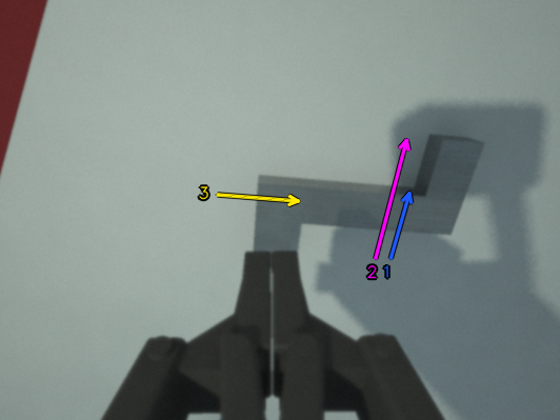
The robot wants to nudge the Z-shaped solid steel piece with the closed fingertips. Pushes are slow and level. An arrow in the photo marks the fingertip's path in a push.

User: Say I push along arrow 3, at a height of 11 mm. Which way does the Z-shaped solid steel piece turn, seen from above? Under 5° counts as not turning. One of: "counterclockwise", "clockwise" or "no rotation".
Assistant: no rotation
